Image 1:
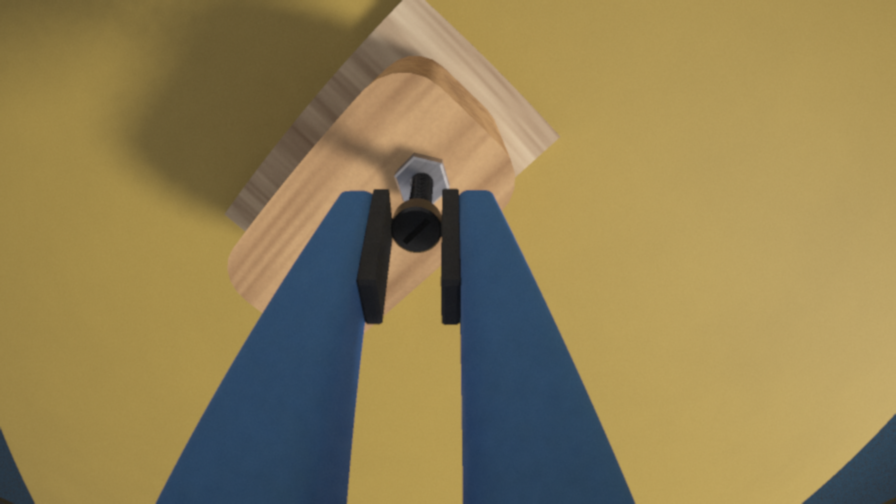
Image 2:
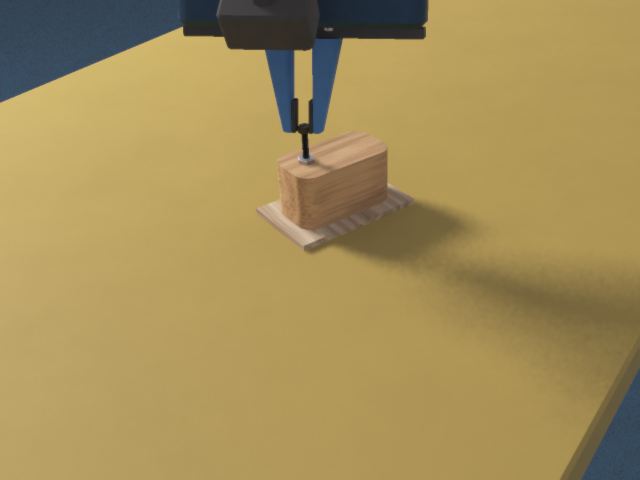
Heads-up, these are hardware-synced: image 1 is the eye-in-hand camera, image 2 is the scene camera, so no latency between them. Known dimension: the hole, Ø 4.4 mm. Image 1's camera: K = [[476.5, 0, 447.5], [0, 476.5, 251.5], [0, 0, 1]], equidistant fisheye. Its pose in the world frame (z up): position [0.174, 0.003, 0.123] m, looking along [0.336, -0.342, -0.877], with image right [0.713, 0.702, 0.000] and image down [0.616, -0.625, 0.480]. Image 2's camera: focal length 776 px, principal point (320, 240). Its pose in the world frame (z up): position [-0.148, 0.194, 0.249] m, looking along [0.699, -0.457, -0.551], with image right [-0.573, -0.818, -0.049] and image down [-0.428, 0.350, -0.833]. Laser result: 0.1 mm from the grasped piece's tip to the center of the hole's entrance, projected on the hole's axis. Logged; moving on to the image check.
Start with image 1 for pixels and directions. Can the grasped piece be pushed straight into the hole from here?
Yes. It's lined up and straight, so guide it straight in.
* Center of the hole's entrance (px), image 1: (421, 183)
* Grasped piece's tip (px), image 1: (422, 183)
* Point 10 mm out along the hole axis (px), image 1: (418, 204)
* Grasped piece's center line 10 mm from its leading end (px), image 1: (419, 205)
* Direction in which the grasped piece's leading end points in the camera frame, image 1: [0.00, -0.48, 0.88]
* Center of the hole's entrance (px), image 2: (306, 157)
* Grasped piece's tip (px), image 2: (306, 157)
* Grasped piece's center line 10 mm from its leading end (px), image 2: (305, 141)
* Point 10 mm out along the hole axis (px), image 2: (305, 141)
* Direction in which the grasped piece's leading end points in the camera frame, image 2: [0.05, 0.83, 0.55]
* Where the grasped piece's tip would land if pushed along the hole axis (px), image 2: (306, 157)
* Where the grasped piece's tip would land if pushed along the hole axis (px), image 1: (422, 183)

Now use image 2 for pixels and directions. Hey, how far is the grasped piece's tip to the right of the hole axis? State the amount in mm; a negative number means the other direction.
-0.2
